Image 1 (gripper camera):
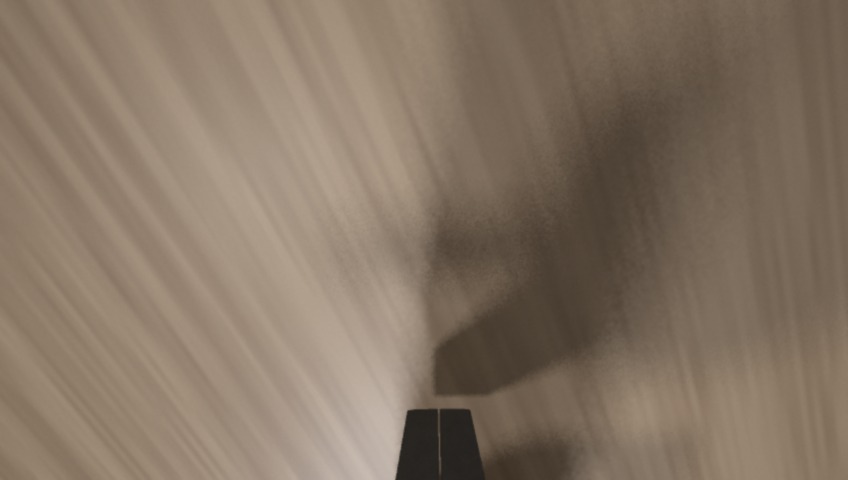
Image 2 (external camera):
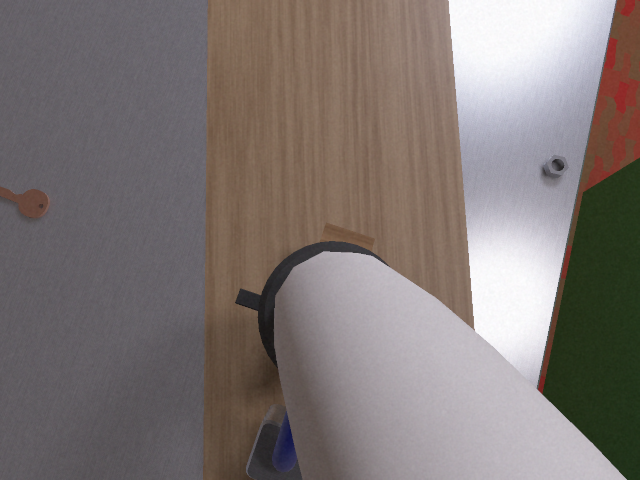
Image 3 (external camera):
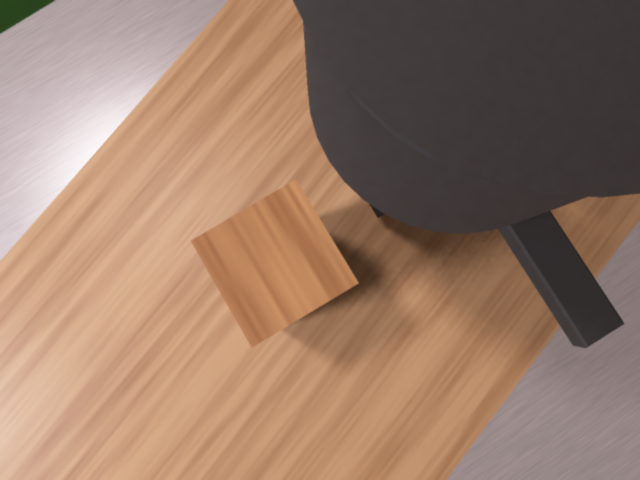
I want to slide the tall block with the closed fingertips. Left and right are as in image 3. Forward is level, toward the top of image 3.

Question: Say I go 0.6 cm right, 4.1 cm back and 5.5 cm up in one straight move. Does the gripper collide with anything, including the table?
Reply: No.
